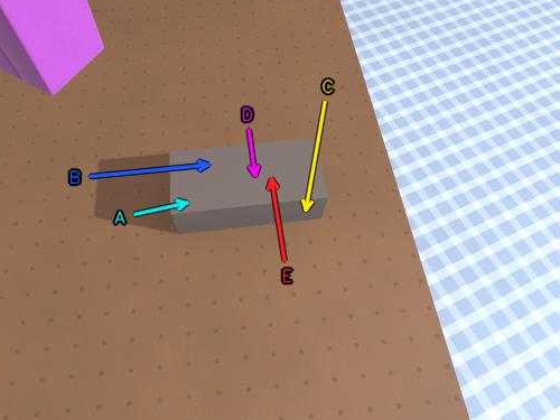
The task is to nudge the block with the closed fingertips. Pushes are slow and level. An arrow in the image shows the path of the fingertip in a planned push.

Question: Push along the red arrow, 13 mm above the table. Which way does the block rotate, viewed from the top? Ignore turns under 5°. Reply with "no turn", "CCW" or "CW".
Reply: CCW
